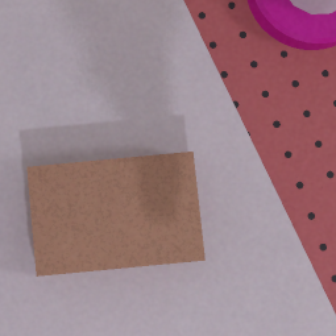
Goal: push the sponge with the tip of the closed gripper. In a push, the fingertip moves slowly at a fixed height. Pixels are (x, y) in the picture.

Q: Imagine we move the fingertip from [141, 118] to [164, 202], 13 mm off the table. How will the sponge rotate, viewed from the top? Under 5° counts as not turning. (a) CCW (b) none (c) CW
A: c
